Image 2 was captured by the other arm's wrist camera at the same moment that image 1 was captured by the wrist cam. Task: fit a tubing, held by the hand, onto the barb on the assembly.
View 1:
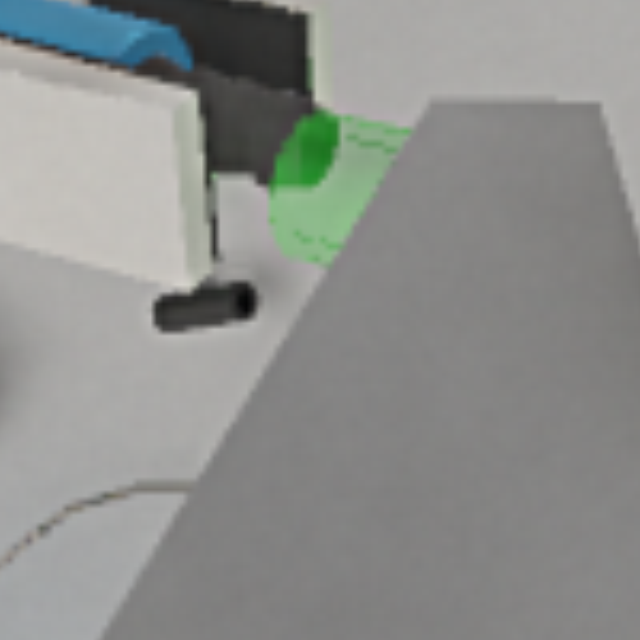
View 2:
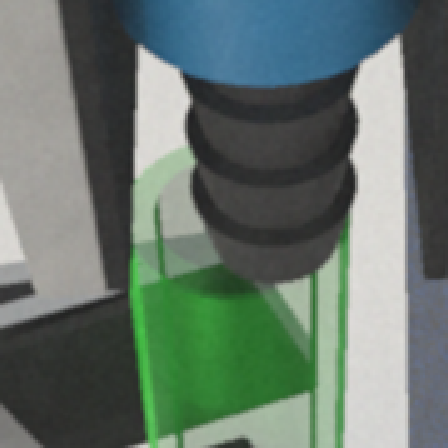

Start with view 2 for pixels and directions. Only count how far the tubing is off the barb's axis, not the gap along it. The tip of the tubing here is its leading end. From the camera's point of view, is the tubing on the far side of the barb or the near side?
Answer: The far side
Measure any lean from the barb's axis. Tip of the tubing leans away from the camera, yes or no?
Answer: Yes
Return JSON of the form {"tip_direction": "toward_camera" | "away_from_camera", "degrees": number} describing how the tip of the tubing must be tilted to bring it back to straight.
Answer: {"tip_direction": "toward_camera", "degrees": 3}
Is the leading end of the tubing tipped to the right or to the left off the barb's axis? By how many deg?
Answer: 1° right
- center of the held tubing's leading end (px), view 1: [310, 184]
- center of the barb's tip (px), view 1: [318, 149]
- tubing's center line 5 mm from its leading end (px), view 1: [349, 193]
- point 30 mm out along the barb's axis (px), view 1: [567, 217]
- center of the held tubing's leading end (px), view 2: [236, 211]
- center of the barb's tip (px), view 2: [275, 234]
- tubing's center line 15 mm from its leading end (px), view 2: [242, 346]
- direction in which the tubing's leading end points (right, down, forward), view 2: [-0.03, -0.64, -0.77]
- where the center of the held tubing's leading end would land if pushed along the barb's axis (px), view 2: [235, 205]
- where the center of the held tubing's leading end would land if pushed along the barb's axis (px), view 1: [305, 183]
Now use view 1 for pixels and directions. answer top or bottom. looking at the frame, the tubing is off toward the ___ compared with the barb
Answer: bottom
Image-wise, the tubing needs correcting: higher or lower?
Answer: Higher
